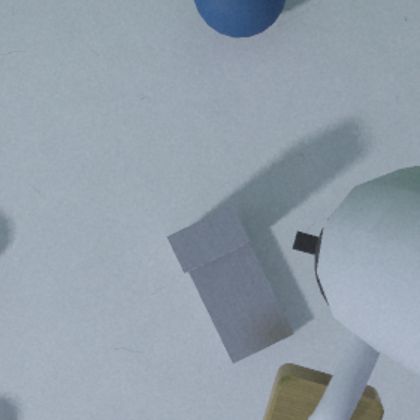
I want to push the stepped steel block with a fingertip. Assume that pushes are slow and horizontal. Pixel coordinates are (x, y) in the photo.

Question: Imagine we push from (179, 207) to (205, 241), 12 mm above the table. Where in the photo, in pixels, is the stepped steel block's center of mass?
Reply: (220, 261)

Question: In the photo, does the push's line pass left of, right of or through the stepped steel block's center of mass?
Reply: Through it

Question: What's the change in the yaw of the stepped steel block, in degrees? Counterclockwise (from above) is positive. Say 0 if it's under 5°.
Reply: 0
